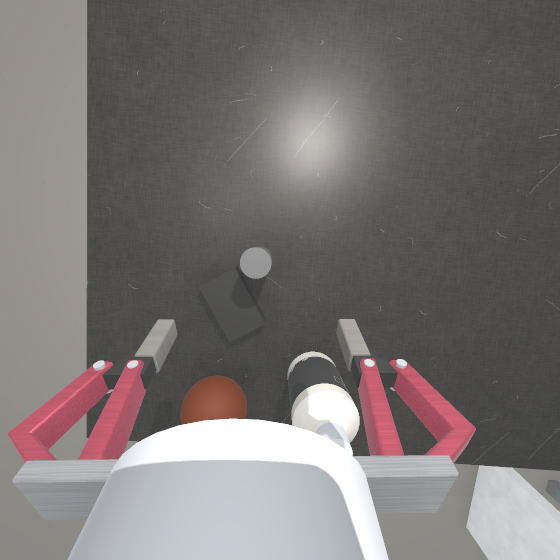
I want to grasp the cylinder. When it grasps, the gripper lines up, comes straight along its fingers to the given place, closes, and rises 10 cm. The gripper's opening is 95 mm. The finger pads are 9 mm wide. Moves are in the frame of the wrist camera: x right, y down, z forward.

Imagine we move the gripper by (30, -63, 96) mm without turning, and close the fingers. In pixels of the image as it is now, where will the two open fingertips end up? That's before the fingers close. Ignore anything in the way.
(247, 243) and (346, 243)

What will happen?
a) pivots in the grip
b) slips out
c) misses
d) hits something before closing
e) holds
d
